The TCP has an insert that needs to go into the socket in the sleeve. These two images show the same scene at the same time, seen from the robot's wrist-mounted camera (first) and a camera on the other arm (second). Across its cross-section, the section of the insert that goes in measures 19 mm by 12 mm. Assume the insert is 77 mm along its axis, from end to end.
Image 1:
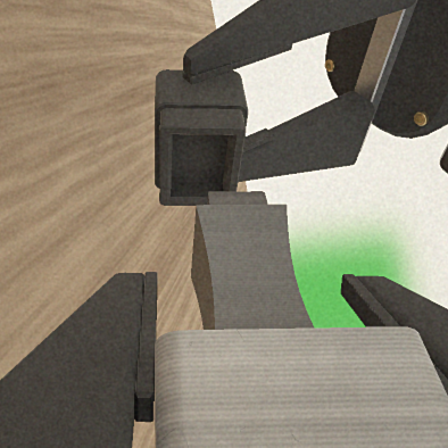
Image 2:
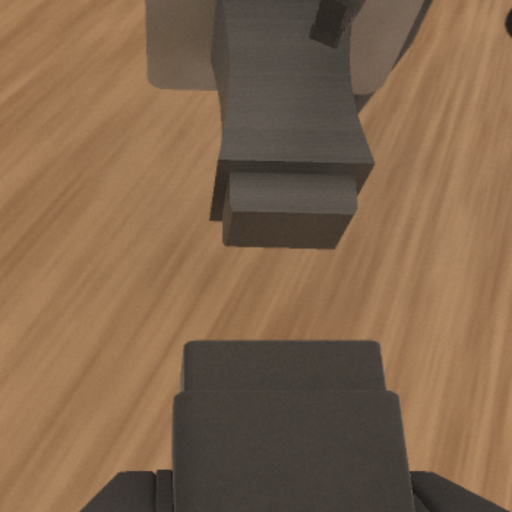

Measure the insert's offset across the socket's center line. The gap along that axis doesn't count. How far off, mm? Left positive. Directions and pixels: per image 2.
-4 mm
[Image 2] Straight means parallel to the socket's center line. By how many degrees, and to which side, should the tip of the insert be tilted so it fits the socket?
2° to the right
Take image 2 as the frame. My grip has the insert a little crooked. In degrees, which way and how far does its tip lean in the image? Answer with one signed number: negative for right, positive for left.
2°
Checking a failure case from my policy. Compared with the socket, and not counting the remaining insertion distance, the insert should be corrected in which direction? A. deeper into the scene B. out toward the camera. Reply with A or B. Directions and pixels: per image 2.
A
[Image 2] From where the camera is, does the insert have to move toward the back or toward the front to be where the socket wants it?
back
